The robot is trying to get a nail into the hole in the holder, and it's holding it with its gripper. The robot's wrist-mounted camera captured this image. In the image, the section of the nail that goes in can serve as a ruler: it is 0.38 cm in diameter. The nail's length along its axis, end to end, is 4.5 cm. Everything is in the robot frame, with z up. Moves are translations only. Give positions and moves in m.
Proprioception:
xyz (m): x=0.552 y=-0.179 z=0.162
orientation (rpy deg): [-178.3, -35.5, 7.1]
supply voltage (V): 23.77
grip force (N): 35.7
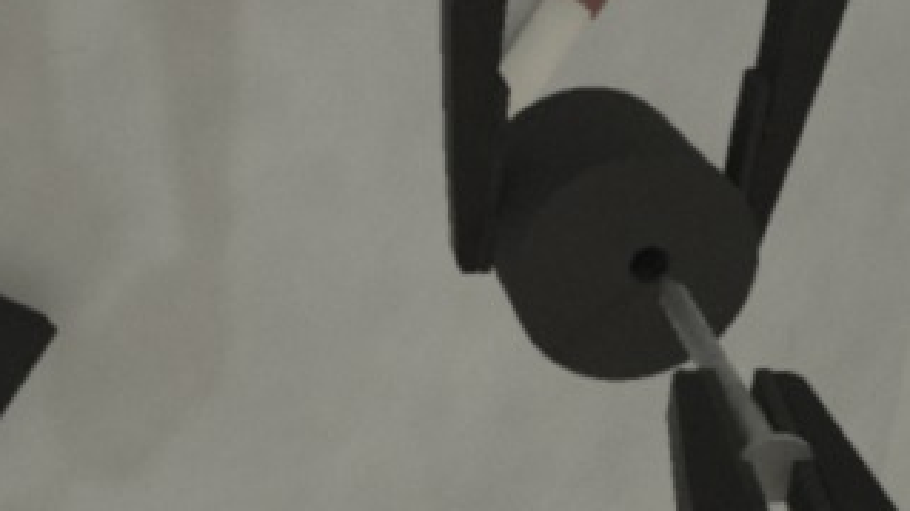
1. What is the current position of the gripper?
x=0.552 y=-0.179 z=0.162
